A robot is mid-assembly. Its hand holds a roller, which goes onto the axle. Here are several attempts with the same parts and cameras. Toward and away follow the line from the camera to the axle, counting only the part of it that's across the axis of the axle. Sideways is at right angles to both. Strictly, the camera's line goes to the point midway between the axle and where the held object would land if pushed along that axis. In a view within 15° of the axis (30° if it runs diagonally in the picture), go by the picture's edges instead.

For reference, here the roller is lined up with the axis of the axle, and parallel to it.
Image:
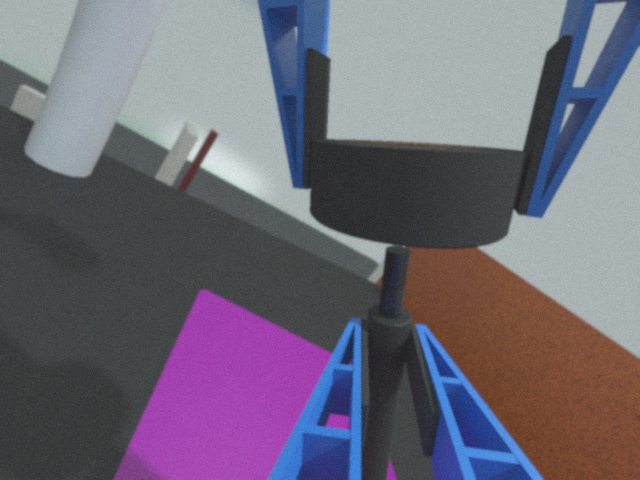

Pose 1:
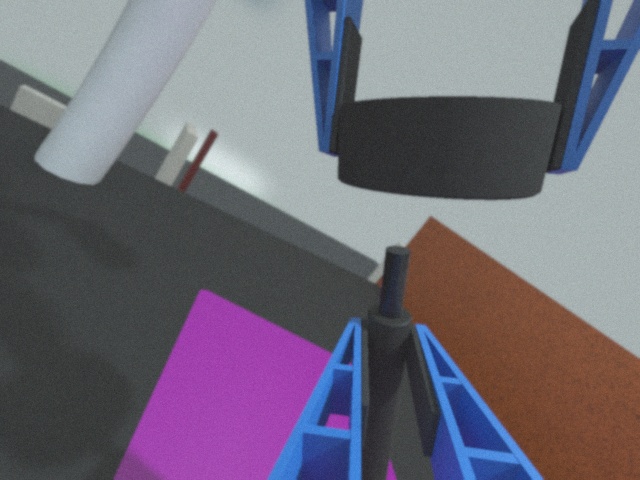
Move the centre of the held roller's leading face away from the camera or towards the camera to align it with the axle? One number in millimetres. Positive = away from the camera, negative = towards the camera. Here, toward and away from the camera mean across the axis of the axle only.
-5.6
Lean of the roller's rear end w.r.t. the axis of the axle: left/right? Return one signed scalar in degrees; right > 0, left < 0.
-1
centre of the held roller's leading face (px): [430, 183]

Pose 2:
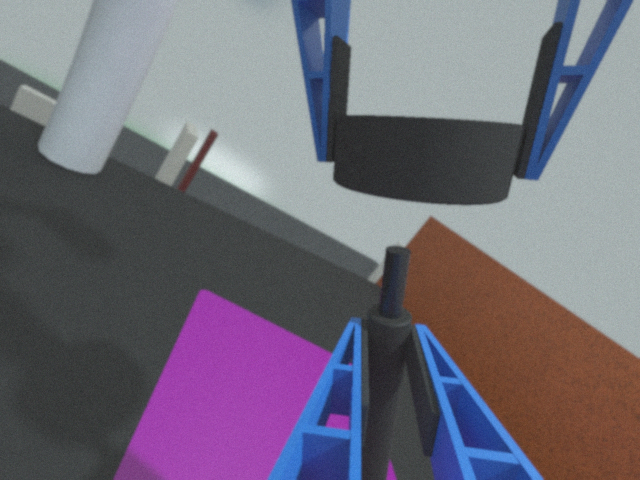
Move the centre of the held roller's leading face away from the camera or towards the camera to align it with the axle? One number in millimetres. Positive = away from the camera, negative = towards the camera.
-17.9
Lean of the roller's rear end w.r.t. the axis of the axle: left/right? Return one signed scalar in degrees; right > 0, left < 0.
+1
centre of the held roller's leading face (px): [414, 186]

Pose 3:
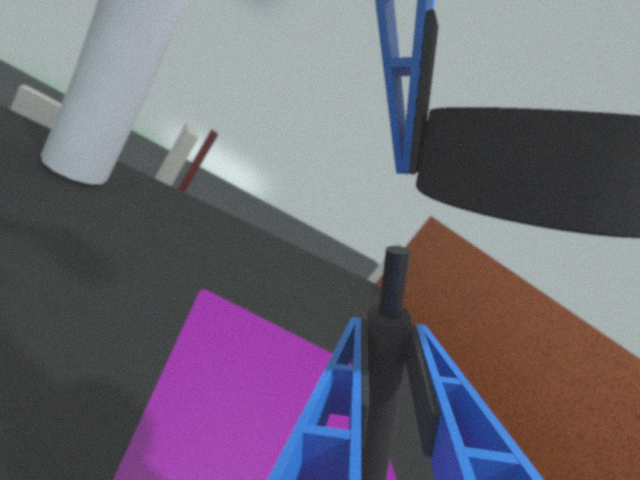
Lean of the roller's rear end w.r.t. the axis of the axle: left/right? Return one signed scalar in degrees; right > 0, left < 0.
+3
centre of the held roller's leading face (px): [523, 202]

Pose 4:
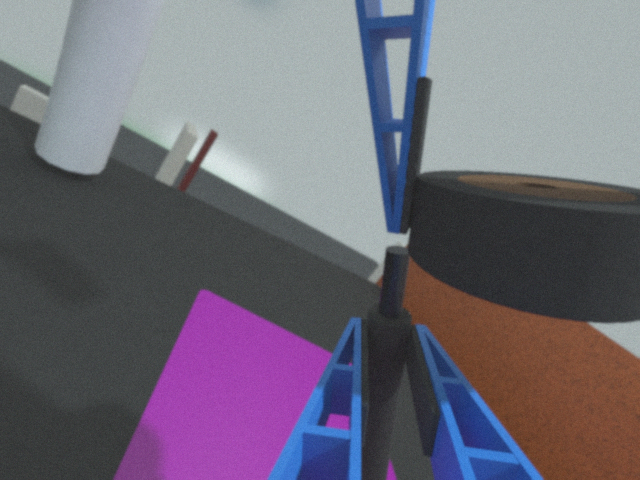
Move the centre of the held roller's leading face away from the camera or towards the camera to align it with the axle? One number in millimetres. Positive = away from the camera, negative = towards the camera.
+3.1
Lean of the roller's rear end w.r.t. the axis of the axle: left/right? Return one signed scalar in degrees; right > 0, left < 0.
0
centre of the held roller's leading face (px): [515, 264]

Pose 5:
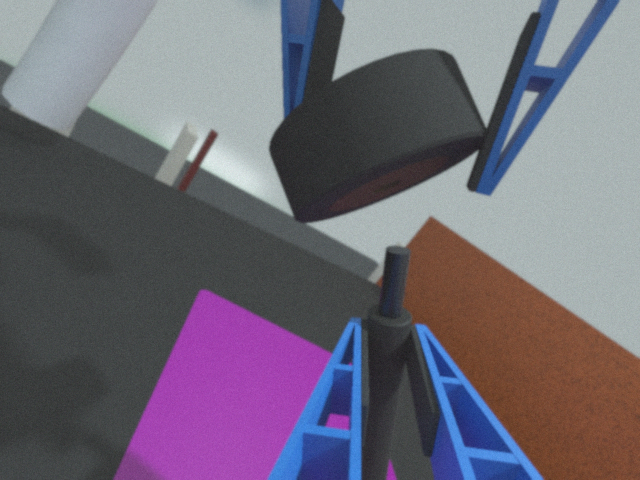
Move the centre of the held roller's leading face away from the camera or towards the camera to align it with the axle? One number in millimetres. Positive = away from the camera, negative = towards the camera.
+3.4
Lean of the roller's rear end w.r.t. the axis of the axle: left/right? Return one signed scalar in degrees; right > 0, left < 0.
-28
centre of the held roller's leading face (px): [387, 186]
